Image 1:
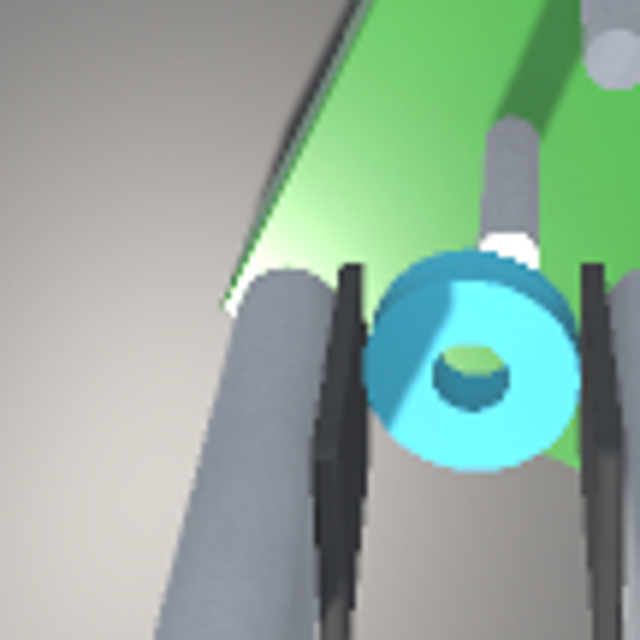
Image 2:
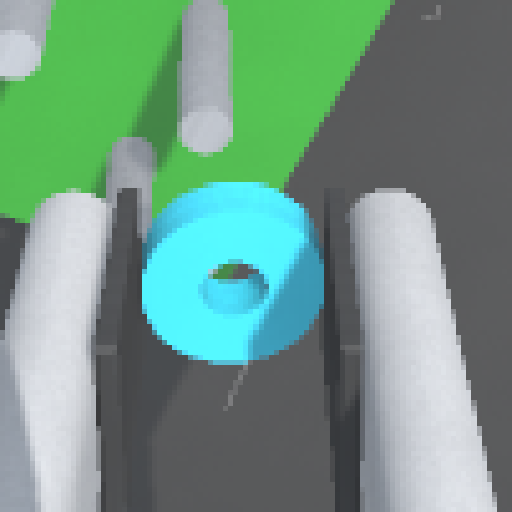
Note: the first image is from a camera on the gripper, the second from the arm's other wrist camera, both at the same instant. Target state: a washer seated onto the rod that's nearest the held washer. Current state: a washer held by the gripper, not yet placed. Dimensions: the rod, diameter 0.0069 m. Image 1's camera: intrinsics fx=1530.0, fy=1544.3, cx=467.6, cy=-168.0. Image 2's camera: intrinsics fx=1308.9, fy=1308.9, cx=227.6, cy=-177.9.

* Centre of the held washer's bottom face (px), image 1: [475, 341]
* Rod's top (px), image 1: [507, 260]
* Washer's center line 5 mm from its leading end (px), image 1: [471, 373]
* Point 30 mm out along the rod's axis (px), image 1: [500, 434]
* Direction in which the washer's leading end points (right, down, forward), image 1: [0.09, -0.28, 0.96]
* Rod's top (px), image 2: [206, 131]
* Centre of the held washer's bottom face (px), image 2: [230, 255]
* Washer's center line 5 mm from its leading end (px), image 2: [233, 285]
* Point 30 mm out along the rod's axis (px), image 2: [206, 296]
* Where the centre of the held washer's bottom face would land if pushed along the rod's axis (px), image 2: [227, 150]
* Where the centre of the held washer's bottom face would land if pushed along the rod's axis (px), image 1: [482, 235]
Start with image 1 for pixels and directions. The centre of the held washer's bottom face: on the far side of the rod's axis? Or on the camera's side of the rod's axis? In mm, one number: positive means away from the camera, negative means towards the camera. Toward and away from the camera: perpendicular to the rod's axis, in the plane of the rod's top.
-2.8
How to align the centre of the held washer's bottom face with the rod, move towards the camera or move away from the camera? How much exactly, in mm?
Away, 2.8 mm
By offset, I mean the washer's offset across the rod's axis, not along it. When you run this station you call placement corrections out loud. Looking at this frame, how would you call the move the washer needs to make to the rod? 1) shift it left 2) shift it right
2
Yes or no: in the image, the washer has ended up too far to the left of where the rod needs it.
Yes
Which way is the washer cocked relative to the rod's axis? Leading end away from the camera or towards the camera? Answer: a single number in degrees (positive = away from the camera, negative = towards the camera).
-1
